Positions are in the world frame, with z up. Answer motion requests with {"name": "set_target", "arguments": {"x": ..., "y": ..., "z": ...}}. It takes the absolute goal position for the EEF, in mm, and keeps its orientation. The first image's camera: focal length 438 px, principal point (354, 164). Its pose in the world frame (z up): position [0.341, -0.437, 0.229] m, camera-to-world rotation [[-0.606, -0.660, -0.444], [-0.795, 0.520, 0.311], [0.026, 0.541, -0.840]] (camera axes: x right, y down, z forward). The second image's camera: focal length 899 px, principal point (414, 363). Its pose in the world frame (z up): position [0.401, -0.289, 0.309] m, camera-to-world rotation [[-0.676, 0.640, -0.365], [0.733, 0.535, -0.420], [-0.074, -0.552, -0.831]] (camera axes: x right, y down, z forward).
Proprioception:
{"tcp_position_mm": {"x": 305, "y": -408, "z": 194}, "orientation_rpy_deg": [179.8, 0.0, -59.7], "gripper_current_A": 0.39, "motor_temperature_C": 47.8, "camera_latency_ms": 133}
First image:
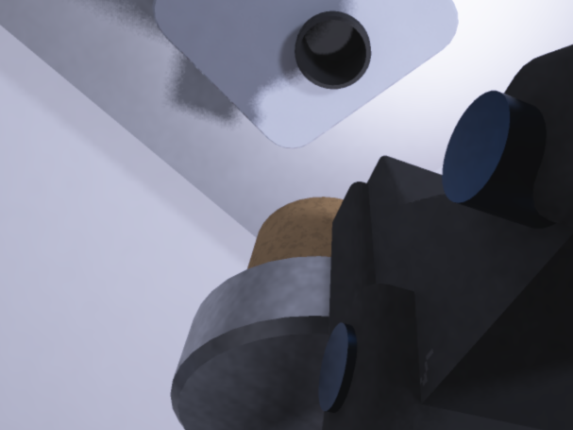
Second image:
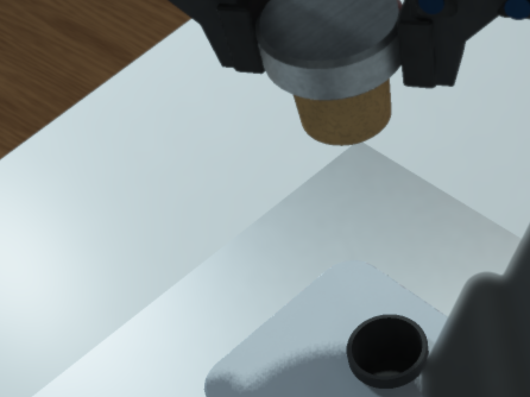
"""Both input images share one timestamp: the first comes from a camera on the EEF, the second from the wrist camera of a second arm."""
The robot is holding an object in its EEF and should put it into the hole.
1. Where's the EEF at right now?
{"x": 305, "y": -408, "z": 194}
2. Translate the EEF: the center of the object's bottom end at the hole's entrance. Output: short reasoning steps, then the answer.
Now at {"x": 305, "y": -408, "z": 194}
Move by {"x": 0, "y": 0, "z": -86}
x: 305 + 0 = 305
y: -408 + 0 = -408
z: 194 - 86 = 108
Answer: {"name": "set_target", "arguments": {"x": 305, "y": -408, "z": 108}}
